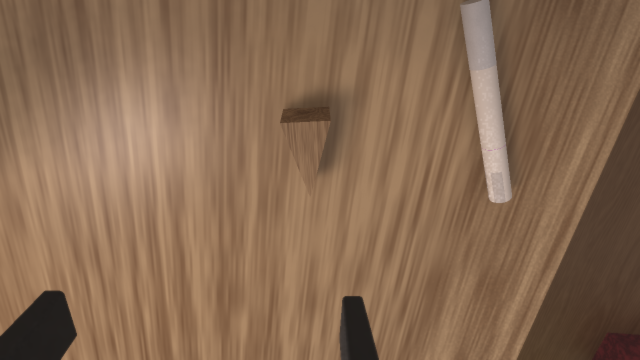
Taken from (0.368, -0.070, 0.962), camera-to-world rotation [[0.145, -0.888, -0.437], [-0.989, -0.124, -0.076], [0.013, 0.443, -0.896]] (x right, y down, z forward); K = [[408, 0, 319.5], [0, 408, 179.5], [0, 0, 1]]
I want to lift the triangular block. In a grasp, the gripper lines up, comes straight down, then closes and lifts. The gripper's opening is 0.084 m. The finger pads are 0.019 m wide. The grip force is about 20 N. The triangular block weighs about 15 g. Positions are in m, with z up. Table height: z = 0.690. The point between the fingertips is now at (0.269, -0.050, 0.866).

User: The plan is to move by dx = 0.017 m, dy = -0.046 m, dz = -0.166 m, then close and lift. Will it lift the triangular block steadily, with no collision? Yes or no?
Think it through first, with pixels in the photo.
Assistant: Open fingertips: (272, 118) and (398, 122)
Their height above the table: 0.010 m
Way in: clear.
The fingers overlap it by 0.020 m from their tips.
Width at the pads: 0.030 m
Once gripped, the pads press on it head-on.
Weight: about 15 g
Center of mass: (307, 140), 0.013 m horizontally from the middle of where it's gripped
The pads can hold that.
Answer: Yes

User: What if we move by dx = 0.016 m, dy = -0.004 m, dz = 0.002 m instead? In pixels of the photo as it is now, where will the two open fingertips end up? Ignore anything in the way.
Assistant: (75, 278) and (364, 284)

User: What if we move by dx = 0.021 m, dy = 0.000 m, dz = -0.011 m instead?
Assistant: (81, 239) and (349, 244)

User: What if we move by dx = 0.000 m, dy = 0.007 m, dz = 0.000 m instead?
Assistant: (46, 312) and (317, 316)
